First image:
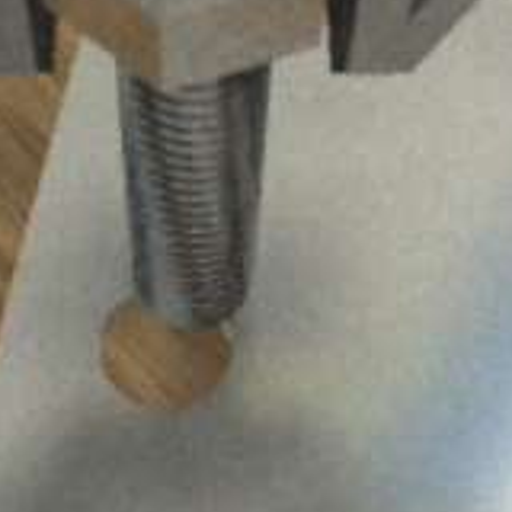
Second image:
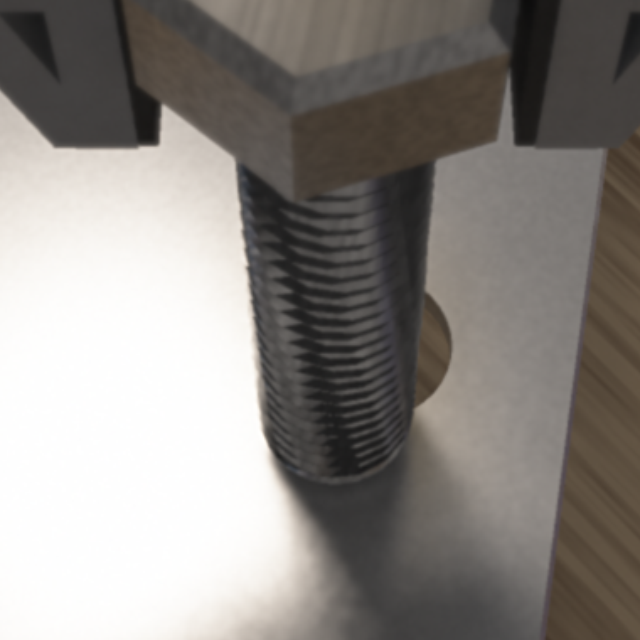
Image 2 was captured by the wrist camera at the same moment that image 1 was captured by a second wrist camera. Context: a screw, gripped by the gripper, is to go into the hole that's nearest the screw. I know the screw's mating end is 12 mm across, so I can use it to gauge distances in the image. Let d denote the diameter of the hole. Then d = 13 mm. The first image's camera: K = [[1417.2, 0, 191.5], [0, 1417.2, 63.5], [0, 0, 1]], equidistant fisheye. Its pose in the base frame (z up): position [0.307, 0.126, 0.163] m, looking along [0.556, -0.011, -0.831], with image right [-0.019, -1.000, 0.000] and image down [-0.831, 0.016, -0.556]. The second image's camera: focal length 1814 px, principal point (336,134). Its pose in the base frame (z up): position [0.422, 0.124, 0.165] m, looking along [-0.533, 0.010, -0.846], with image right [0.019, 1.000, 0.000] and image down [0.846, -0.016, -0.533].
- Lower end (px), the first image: (193,278)
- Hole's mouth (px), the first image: (165,346)
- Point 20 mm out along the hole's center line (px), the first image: (161,256)
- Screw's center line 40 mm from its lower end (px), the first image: (193,47)
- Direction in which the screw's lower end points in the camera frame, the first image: [0.00, 0.56, 0.83]
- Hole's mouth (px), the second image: (369,343)
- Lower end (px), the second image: (335,413)
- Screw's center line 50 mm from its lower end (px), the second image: (334,31)
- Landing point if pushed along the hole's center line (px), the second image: (335,422)
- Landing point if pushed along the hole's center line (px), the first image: (193,285)
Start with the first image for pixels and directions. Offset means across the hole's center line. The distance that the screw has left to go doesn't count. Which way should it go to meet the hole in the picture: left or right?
Left
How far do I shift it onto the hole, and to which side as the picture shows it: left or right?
3 mm to the left
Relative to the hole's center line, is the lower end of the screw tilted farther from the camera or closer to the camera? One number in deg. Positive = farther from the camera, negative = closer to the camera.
0
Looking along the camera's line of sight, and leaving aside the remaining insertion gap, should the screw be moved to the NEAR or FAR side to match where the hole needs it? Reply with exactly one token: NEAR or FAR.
NEAR
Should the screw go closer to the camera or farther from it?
Closer
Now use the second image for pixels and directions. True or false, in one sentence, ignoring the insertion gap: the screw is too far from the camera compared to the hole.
False, it is not too far from the camera.
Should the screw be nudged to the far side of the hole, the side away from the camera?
Yes
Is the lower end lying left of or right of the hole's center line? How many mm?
Left, 3 mm
